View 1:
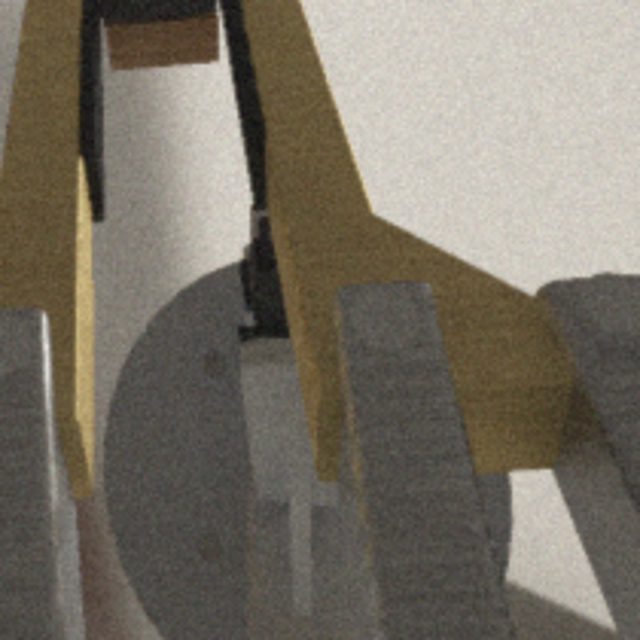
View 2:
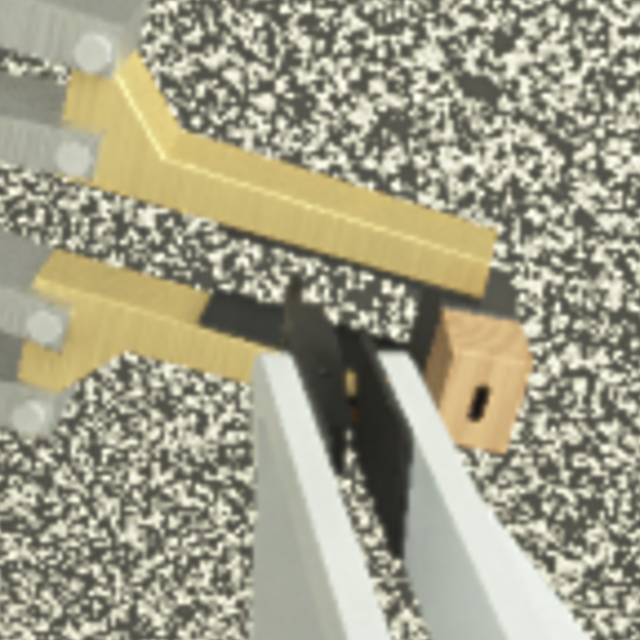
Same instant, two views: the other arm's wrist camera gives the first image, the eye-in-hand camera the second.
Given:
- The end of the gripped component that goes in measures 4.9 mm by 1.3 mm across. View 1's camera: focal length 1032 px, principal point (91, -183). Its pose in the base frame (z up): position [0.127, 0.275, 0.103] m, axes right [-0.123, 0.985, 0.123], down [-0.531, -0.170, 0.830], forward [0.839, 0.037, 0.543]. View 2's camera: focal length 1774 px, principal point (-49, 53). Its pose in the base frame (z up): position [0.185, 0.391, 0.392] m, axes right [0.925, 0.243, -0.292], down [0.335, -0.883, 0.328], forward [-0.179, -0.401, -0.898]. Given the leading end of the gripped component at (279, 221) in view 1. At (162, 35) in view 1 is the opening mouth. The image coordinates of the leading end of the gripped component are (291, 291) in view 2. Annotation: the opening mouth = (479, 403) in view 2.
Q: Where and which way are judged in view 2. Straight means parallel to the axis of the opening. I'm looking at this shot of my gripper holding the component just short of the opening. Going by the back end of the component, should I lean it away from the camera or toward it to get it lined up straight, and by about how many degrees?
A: Away from the camera, 2°
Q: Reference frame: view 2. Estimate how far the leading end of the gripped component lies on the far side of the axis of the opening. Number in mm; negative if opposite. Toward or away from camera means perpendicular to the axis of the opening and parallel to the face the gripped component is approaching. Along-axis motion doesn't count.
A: -18.6
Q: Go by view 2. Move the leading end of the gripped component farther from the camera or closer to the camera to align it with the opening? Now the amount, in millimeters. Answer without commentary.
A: 18.6 mm farther
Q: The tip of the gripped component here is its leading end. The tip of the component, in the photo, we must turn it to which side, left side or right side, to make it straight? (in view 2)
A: right
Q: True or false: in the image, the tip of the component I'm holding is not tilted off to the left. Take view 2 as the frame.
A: False
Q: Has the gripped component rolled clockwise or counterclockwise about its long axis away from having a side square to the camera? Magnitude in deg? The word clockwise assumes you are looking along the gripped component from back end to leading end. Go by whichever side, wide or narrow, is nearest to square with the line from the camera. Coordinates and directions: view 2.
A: Unclear from this view: somewhere between 38 degrees clockwise and 8 degrees clockwise. A closer look or another angle would help.
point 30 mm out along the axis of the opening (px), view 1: (174, 158)
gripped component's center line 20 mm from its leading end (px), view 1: (284, 290)
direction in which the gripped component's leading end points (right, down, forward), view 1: [-0.16, -0.69, -0.71]
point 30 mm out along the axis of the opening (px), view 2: (518, 564)
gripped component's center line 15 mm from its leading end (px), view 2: (305, 353)
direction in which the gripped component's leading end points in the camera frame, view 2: [0.08, -0.33, 0.94]
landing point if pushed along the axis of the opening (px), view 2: (291, 289)
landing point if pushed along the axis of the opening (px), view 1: (279, 220)
